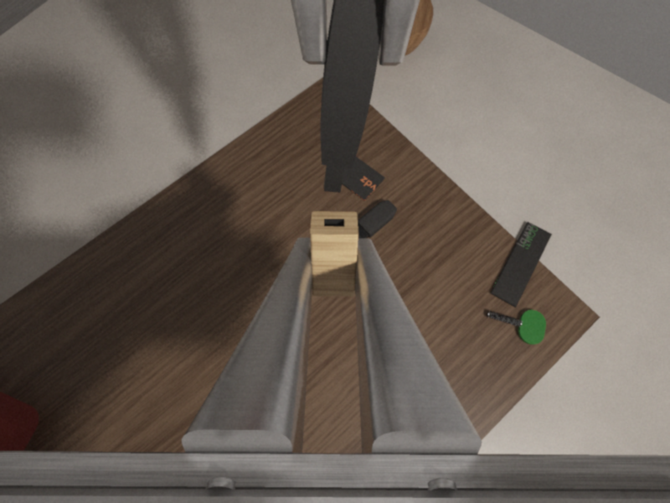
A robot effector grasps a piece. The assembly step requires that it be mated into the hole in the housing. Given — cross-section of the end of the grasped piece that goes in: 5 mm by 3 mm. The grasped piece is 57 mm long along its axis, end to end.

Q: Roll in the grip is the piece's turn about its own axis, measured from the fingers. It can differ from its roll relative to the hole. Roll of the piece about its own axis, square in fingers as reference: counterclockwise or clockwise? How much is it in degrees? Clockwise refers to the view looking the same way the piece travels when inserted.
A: 4° counterclockwise
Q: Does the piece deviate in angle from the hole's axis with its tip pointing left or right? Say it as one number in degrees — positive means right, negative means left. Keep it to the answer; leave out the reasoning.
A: -7
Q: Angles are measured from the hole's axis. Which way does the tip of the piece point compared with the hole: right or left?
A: Left
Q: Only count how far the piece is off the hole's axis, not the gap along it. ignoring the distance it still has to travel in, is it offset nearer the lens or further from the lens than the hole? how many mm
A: further from the lens, 14 mm
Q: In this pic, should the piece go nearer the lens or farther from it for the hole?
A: Nearer
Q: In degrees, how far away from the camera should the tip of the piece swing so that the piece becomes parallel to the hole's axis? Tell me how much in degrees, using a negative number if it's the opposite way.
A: 2
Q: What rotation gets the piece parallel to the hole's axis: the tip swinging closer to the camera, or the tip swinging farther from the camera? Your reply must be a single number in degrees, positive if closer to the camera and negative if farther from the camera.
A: -2
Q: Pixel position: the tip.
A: [332, 189]
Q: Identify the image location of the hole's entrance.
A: [334, 222]
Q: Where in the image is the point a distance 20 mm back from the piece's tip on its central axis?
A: [341, 125]
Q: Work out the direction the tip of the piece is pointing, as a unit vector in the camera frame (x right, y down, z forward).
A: [-0.13, 0.78, 0.61]
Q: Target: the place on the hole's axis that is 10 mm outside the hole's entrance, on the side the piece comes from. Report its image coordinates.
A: [334, 191]
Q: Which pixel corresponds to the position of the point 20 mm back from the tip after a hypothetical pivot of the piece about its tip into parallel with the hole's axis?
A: [332, 125]
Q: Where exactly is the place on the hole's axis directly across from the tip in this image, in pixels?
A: [334, 215]
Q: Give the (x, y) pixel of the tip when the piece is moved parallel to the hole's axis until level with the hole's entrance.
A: [331, 196]
